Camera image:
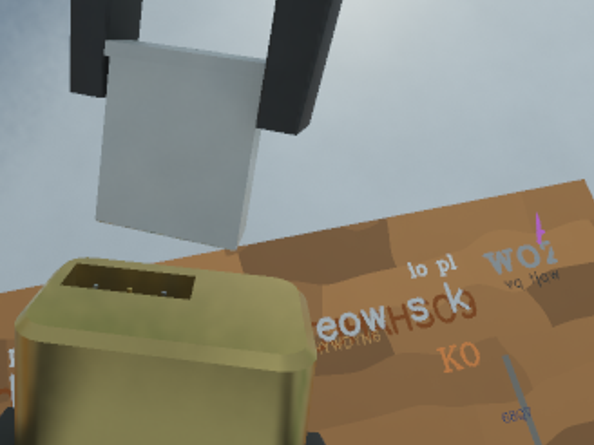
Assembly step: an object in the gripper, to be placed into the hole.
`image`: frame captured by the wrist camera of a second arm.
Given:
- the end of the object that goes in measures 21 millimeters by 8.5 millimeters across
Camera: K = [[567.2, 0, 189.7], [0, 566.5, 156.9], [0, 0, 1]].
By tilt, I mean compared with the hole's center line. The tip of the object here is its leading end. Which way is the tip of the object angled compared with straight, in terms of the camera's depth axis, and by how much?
Away from the camera, 2°
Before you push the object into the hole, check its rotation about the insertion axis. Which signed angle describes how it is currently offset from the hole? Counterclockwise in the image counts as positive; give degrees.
-8°
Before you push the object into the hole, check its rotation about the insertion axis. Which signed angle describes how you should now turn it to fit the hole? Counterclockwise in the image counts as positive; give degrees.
+8°
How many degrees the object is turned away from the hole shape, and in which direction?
8° clockwise
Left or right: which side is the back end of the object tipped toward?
Right
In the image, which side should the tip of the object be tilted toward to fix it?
Right
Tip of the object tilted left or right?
Left
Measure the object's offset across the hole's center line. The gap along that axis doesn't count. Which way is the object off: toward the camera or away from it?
Toward the camera, 10.3 mm.
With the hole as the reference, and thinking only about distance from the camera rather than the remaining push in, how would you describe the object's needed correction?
Further from the camera
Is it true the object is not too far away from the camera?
Yes
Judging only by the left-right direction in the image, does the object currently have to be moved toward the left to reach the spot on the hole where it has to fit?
Yes
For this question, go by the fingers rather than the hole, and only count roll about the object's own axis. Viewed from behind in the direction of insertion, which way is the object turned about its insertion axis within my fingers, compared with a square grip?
Anticlockwise
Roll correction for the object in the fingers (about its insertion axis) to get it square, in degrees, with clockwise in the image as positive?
7°
